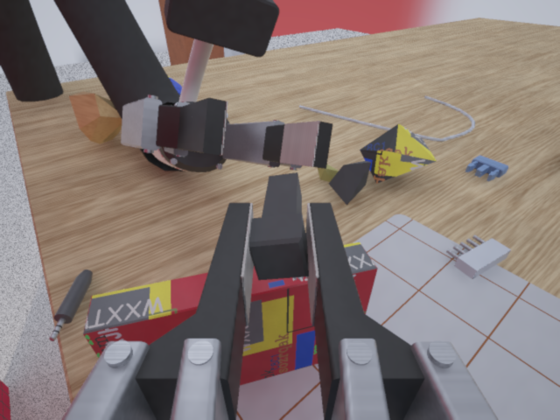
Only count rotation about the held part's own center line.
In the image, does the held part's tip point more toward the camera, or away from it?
Away

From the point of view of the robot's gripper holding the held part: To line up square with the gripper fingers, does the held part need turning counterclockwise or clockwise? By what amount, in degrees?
Clockwise, 10°
